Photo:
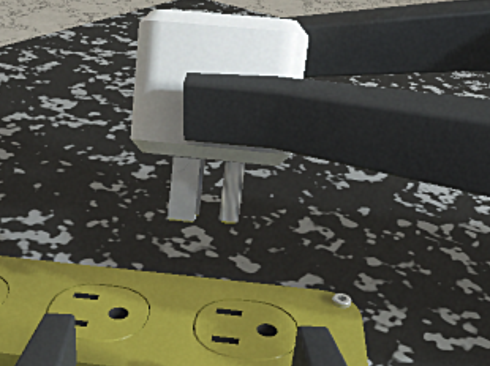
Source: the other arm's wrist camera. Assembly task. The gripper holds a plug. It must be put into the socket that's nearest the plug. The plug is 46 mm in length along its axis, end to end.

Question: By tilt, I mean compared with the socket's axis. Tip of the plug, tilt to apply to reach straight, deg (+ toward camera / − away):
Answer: -21°

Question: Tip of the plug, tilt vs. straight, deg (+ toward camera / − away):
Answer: 21°

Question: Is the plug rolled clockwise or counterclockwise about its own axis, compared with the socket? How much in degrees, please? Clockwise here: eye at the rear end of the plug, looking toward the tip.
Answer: 0°

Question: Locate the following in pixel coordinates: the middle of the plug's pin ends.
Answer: (204, 219)

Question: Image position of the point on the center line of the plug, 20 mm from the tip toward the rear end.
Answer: (213, 136)

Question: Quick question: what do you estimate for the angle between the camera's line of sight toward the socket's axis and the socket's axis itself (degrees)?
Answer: 52°

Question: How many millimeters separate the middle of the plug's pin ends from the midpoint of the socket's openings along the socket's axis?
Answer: 33.2 mm

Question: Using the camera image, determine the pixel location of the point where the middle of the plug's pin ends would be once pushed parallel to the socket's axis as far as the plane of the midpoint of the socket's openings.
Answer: (197, 325)
